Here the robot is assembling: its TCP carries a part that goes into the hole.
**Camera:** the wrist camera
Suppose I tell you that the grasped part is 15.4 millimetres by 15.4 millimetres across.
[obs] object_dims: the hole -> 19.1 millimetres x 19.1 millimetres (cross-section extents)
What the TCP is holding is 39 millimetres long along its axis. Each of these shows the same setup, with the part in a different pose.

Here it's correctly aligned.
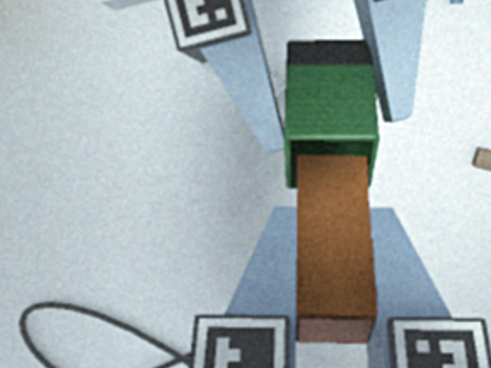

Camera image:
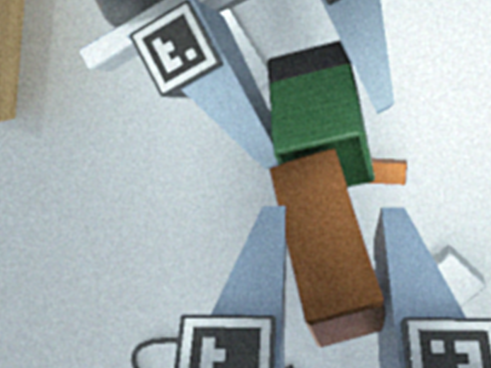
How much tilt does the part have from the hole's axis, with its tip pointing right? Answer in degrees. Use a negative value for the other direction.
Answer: -8
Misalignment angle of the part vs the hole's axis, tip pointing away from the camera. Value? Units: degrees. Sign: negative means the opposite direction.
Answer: 0
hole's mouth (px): x=326, y=168

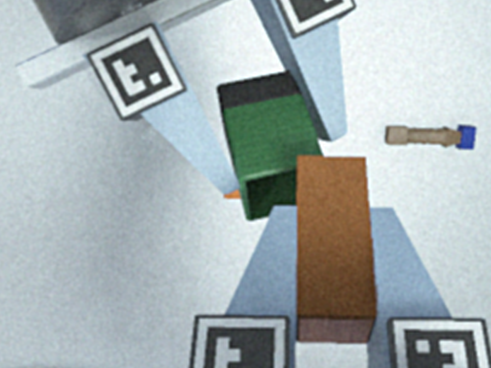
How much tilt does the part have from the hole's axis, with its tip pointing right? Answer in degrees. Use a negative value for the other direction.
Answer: 15
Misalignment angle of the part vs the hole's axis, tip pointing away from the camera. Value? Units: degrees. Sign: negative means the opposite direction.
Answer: 4
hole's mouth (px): x=284, y=193

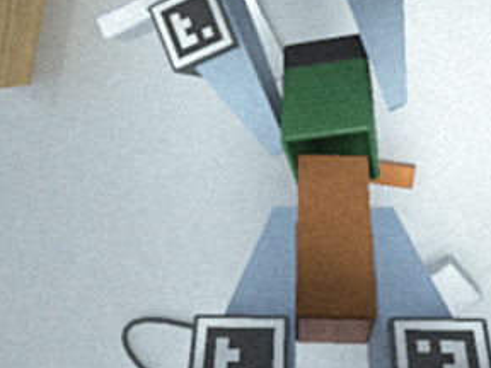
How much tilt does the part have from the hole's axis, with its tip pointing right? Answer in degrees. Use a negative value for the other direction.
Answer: 1
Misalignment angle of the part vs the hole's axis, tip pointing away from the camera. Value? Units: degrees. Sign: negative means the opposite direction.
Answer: 0
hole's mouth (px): x=332, y=160

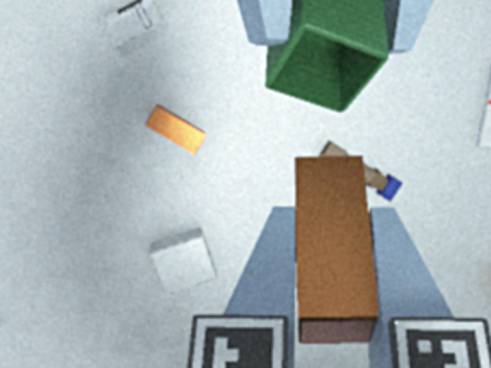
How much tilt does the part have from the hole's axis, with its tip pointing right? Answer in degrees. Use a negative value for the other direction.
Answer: -2
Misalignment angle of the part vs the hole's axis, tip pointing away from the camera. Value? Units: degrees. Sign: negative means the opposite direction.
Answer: -1
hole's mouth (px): x=324, y=73

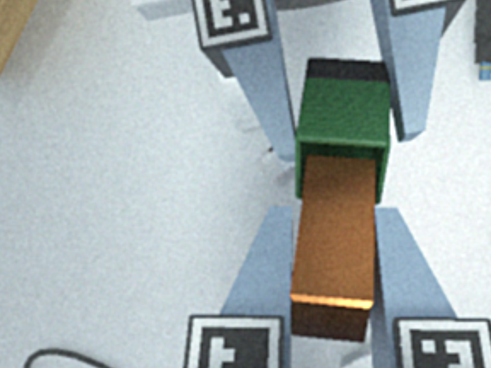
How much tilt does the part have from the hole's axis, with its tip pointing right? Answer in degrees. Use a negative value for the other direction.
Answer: 0
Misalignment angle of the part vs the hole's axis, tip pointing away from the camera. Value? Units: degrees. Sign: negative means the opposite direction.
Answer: 0
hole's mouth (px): x=339, y=174

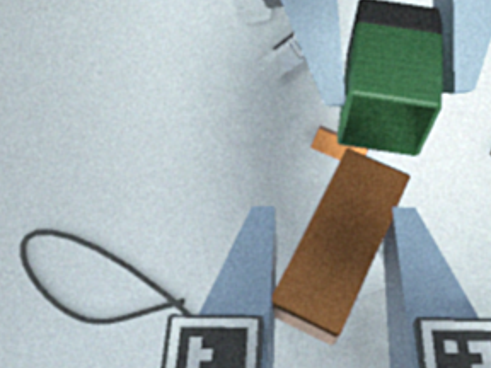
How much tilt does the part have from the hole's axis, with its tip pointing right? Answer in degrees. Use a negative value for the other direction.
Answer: 19
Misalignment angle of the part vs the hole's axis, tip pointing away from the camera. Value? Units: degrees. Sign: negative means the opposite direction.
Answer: -6
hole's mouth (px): x=385, y=127

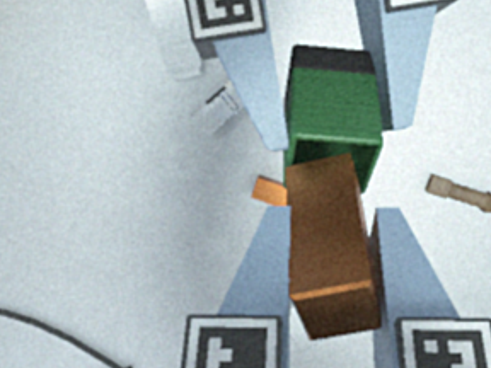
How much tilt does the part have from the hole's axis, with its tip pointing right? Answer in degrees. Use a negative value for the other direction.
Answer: -3
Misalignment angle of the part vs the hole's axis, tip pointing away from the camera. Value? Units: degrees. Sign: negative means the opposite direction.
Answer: 12
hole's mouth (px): x=330, y=167
